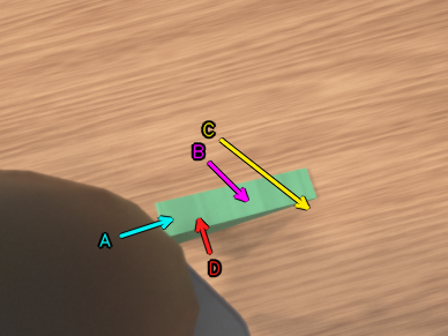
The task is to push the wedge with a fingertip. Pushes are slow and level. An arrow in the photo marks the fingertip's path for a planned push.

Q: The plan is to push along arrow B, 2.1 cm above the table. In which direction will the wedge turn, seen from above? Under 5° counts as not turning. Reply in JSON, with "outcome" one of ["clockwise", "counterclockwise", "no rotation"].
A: {"outcome": "clockwise"}
